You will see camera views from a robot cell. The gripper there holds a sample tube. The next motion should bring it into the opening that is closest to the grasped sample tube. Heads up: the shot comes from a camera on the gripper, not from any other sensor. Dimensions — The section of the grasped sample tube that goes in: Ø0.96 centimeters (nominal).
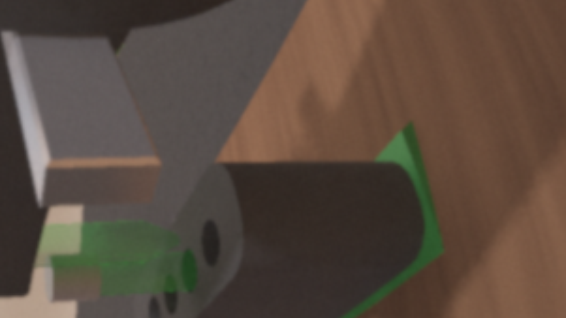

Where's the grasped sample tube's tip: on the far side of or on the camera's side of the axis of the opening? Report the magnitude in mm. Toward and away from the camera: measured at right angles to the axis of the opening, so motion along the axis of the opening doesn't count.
far side, 4.1 mm

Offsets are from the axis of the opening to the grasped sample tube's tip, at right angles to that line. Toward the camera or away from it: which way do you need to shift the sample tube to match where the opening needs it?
Toward

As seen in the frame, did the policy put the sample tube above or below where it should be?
Above

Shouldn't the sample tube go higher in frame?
No
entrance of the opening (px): (210, 243)
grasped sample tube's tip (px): (177, 239)
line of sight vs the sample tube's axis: 69°
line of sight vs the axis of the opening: 67°
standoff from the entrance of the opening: 6.6 mm
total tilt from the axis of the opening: 0°
